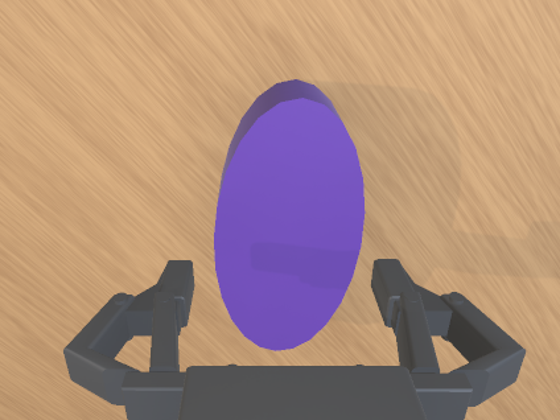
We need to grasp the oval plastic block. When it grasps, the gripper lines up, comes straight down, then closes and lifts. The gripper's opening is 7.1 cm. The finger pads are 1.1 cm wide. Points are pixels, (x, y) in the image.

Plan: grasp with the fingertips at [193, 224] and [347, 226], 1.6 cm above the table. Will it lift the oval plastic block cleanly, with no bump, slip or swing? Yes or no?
No
